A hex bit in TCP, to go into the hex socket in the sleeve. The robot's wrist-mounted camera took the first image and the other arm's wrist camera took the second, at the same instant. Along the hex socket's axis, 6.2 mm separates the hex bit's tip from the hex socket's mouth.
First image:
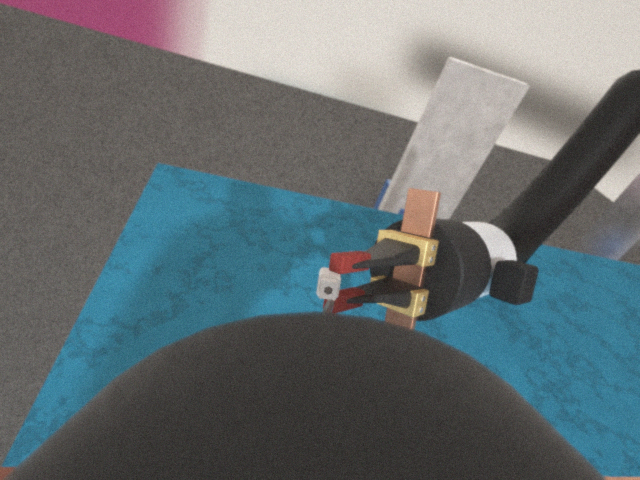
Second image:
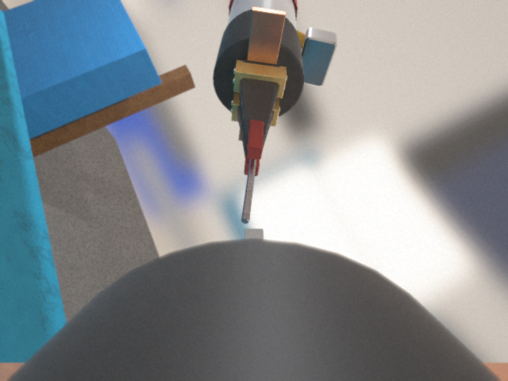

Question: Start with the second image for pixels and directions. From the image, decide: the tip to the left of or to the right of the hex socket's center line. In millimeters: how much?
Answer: left, 4.6 mm
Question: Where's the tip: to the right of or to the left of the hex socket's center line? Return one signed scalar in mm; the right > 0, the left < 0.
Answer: -4.6
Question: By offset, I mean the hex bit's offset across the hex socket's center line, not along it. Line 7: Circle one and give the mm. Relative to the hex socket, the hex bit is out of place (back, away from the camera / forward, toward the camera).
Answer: Forward, toward the camera, 1.9 mm
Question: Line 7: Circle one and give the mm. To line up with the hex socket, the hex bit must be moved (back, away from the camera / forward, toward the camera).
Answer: Back, away from the camera, 1.9 mm
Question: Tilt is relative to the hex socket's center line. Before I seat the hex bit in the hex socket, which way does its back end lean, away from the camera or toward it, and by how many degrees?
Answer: Away from the camera, by 5 degrees.
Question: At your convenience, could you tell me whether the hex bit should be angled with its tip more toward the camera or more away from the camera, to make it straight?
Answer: Away
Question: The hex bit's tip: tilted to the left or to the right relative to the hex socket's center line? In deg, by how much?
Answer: left, 4°
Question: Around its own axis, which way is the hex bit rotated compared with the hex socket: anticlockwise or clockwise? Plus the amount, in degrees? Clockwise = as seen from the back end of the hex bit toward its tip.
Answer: Can't tell exactly from this view: somewhere between 6° clockwise and 22° anticlockwise. A closer look or another angle would help.
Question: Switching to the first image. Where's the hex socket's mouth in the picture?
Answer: (328, 290)
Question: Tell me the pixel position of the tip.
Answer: (330, 303)
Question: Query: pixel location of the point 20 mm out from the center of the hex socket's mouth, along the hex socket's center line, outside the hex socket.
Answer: (327, 302)
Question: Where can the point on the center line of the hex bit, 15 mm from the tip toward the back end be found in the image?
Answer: (327, 310)
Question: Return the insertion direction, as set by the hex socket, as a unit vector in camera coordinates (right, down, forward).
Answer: [0.04, -0.16, 0.99]
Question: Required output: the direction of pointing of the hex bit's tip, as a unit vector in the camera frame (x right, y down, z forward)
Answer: [0.12, -0.07, 0.99]
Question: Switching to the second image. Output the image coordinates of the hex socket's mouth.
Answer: (254, 233)
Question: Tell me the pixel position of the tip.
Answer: (245, 221)
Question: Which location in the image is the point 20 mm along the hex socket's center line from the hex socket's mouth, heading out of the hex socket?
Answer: (254, 203)
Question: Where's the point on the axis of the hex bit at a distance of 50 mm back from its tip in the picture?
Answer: (252, 162)
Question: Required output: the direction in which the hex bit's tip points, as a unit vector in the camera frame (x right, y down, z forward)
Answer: [-0.08, 0.68, -0.73]
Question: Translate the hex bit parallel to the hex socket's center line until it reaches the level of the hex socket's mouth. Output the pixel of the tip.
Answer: (244, 231)
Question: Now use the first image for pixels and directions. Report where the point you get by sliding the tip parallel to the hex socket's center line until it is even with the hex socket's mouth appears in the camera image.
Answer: (330, 299)
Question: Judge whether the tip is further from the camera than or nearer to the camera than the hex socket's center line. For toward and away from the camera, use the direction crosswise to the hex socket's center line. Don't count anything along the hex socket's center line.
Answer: further
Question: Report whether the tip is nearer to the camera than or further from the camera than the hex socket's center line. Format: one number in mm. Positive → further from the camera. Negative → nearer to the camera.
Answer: 4.7
